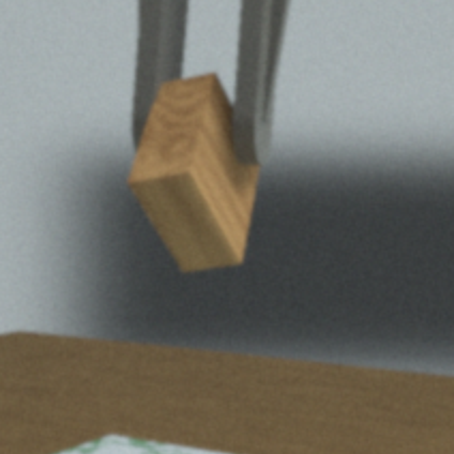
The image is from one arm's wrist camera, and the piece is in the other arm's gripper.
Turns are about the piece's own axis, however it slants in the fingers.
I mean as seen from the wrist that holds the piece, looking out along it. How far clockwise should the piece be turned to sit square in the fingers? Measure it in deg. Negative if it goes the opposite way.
-13.5
